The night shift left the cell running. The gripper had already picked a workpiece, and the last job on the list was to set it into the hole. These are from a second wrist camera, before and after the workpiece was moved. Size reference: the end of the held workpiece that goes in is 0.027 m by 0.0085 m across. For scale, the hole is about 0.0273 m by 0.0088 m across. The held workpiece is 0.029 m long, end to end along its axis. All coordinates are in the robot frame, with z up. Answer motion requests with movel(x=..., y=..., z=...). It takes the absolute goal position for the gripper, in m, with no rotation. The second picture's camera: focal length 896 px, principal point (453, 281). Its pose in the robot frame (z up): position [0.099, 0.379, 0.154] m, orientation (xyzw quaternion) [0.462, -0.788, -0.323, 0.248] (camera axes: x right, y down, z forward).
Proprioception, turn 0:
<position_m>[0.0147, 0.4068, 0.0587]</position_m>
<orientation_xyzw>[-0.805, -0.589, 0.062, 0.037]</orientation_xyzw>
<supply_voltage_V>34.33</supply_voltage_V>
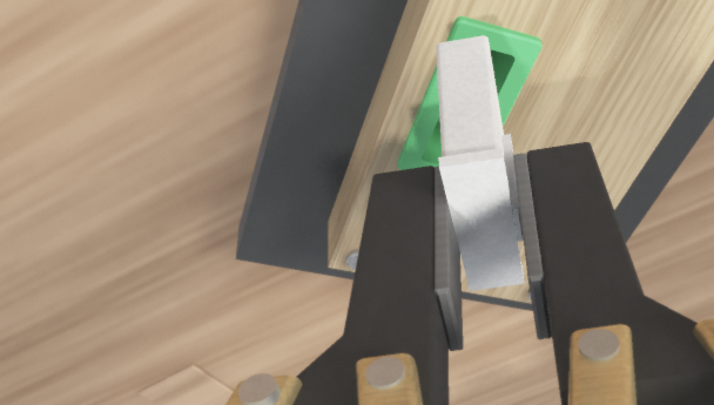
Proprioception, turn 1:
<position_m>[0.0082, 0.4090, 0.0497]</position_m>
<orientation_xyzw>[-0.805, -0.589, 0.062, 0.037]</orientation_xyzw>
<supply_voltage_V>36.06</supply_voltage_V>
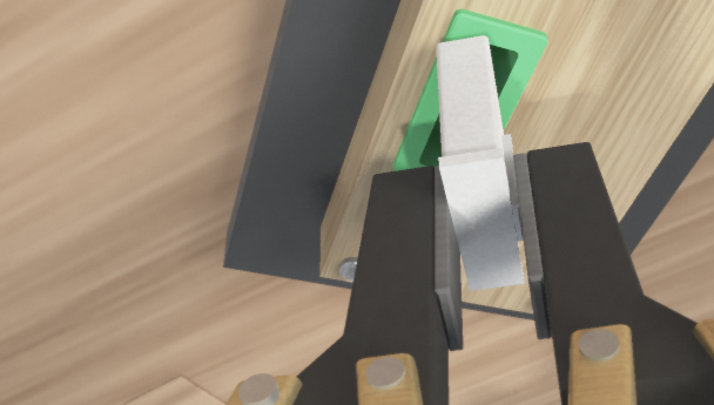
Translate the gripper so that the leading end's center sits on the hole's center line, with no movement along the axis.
movel(x=0.0066, y=0.4110, z=0.0497)
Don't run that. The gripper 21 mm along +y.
movel(x=0.0082, y=0.4300, z=0.0497)
